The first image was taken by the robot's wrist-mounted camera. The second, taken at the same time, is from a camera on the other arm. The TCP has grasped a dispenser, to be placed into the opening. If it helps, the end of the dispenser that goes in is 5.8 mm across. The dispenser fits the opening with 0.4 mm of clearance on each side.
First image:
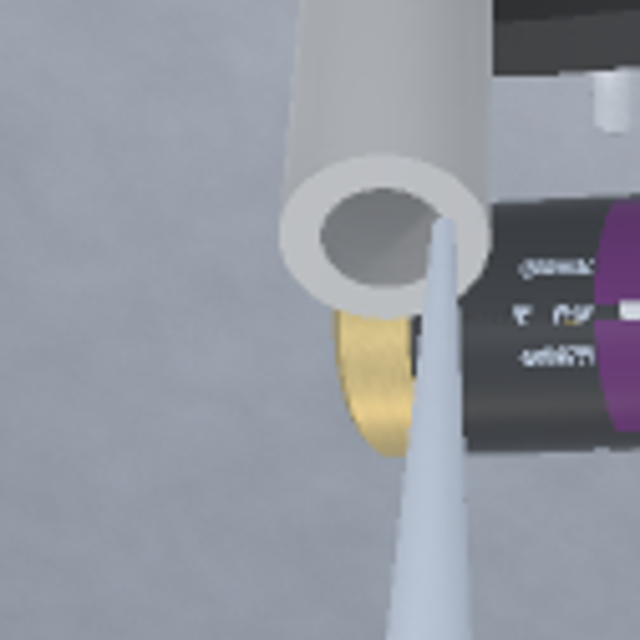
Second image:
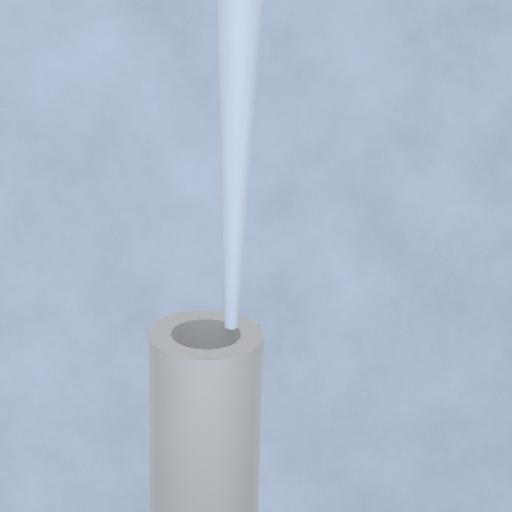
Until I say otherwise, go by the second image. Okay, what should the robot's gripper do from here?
Move the dispenser 2.3 mm left and 3.6 mm farther from the camera. Then slide it straight in.
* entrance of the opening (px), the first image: [384, 238]
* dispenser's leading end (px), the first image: [443, 225]
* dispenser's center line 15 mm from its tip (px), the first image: [436, 425]
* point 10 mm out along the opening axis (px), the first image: [378, 366]
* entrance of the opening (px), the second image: [206, 333]
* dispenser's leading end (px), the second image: [231, 326]
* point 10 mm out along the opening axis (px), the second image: [207, 234]
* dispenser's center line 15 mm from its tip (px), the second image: [235, 166]
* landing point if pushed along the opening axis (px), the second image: [230, 351]
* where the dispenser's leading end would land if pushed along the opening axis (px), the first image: [444, 196]
